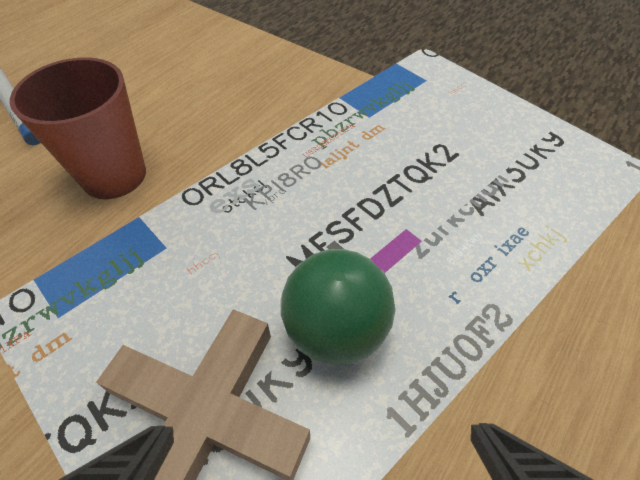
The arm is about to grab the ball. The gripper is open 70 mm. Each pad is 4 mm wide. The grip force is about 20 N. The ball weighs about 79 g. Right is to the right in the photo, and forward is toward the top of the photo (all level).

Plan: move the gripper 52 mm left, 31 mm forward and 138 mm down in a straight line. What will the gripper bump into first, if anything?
The cross-shaped part
